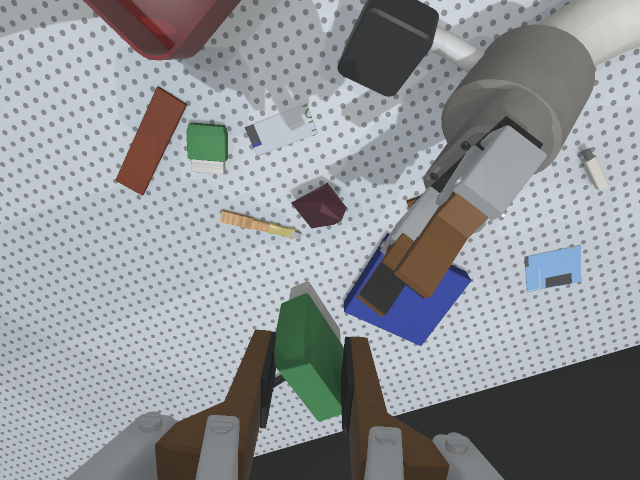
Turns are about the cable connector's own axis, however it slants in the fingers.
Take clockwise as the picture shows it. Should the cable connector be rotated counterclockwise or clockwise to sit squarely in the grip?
Clockwise

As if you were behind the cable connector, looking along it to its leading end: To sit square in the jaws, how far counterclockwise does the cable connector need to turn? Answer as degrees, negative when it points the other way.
-32

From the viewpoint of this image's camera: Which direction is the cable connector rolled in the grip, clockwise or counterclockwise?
Counterclockwise

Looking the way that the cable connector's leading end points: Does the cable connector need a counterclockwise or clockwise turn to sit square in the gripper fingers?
Clockwise
